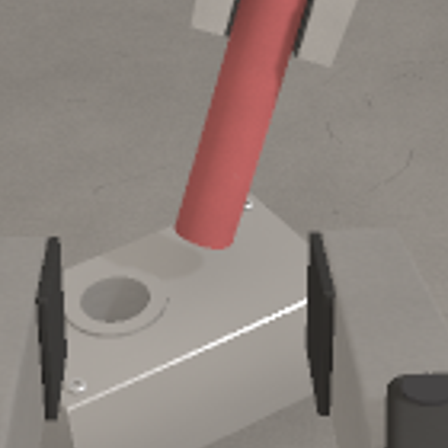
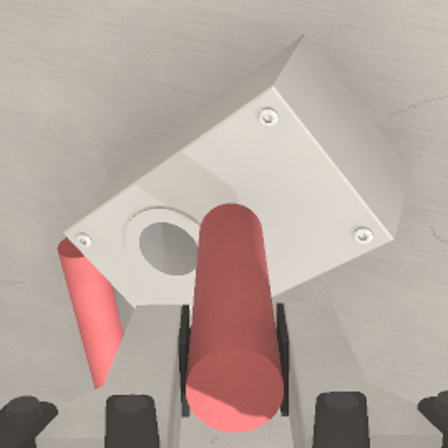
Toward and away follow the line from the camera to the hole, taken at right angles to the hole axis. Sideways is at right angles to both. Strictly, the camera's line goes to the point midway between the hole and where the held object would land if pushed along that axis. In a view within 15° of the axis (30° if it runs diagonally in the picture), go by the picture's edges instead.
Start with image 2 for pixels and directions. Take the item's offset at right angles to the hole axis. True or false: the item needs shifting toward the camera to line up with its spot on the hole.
False
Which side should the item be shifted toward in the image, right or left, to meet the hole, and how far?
Left, 12 mm
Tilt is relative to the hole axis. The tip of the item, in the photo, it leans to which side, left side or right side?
left
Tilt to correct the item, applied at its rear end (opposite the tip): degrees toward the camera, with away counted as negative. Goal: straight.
-21.8°
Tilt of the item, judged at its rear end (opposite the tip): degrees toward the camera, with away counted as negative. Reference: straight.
21.8°
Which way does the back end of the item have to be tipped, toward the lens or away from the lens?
Away from the lens
